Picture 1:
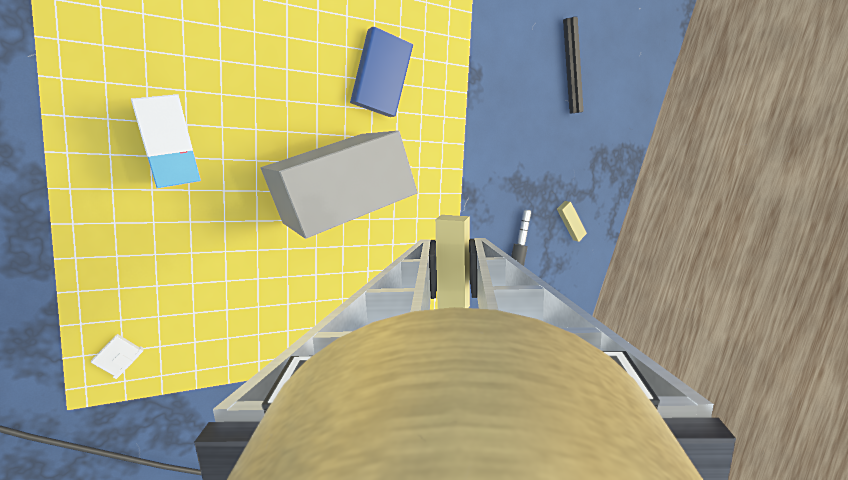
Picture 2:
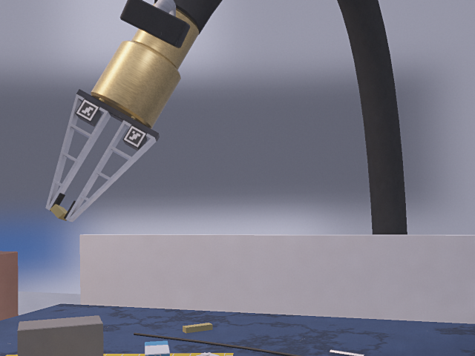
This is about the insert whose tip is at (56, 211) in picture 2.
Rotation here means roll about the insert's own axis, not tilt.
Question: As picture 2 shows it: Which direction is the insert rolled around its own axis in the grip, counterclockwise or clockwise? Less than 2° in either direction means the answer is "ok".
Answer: Clockwise
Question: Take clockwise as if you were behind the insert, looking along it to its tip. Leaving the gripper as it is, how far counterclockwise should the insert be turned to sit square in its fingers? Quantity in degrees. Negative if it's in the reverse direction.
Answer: -18
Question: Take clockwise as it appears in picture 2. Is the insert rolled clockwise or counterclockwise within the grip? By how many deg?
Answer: 18° clockwise
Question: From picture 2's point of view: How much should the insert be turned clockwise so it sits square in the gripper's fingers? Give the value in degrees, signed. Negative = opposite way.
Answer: -18
